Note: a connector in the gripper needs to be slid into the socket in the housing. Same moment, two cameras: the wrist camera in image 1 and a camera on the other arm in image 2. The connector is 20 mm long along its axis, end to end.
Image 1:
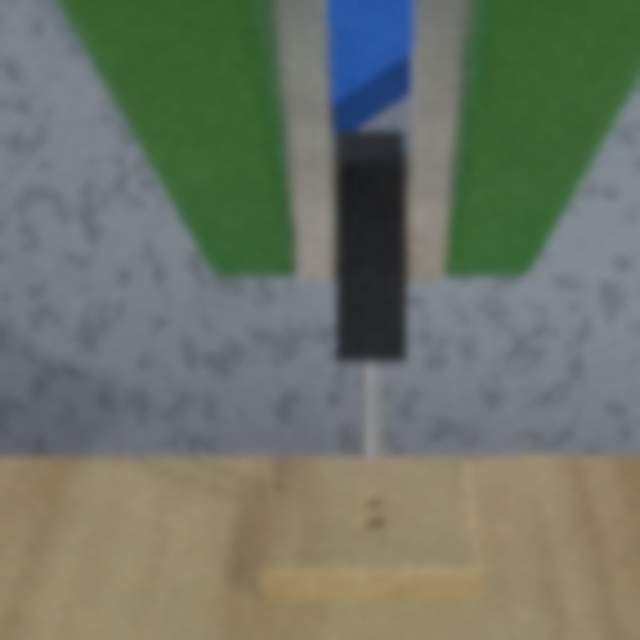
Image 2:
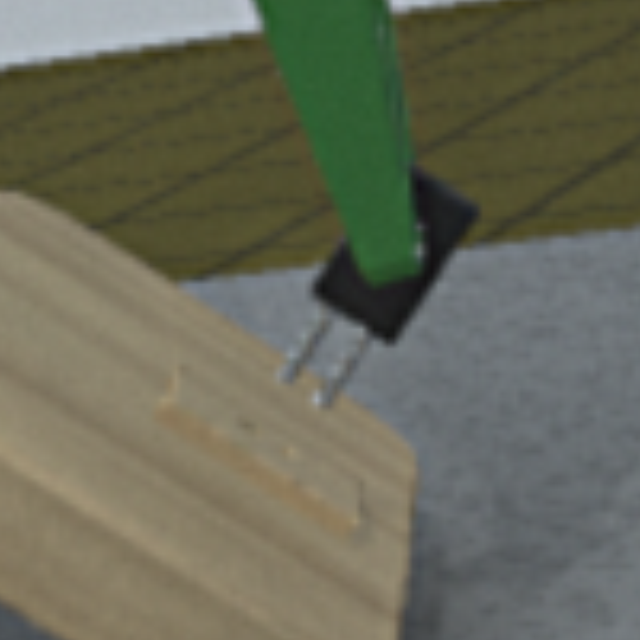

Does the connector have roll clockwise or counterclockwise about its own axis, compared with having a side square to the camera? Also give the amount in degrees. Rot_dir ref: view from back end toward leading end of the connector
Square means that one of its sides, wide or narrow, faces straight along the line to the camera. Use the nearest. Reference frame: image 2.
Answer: Unclear from this view: probably between 24° clockwise and 25° counterclockwise. I'd look again from closer, or from another side.
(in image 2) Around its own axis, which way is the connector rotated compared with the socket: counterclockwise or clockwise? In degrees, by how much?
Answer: 0°
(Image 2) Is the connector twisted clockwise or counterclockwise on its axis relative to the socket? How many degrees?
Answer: 0°
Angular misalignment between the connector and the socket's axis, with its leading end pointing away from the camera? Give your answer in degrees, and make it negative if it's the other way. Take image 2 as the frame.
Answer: 0
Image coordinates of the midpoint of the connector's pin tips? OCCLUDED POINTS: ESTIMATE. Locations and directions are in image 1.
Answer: (372, 446)
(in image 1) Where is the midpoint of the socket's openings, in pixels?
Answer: (370, 510)
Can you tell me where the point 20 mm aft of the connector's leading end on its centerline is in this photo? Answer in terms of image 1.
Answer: (370, 147)
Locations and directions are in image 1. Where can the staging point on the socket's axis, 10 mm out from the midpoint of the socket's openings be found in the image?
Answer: (369, 373)
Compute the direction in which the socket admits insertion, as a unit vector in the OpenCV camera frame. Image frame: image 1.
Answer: [0.00, 0.84, 0.54]
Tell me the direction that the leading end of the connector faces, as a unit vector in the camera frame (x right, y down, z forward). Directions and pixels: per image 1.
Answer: [0.01, 0.84, 0.54]
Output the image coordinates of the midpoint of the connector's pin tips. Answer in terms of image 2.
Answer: (302, 392)
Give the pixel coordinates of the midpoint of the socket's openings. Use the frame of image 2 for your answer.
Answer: (269, 439)
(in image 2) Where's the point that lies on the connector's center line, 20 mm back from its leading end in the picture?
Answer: (437, 184)
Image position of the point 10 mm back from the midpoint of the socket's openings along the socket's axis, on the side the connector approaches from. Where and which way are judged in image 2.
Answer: (336, 337)
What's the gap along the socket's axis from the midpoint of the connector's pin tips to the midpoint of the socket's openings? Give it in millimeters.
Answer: 4.8 mm
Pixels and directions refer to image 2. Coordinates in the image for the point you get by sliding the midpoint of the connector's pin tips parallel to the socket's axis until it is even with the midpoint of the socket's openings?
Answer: (270, 441)
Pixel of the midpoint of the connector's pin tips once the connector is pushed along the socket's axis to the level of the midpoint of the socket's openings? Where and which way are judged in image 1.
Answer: (372, 510)
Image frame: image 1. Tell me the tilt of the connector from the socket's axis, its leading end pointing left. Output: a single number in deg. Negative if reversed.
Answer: 0
